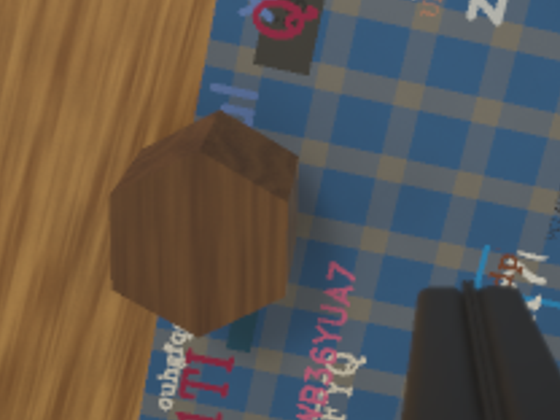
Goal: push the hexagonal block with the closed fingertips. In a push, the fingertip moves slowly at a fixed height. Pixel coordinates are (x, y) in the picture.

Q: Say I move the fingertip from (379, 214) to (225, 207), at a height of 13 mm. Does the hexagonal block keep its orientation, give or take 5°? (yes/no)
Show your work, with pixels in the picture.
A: In the picture, it goes mostly left.
The center of mass is at (209, 219). Projected to the push's height, it's at (213, 210).
The push's line passes through the center of mass.
Pushing left, through the center of mass, slides it with almost no turn.
Answer: yes
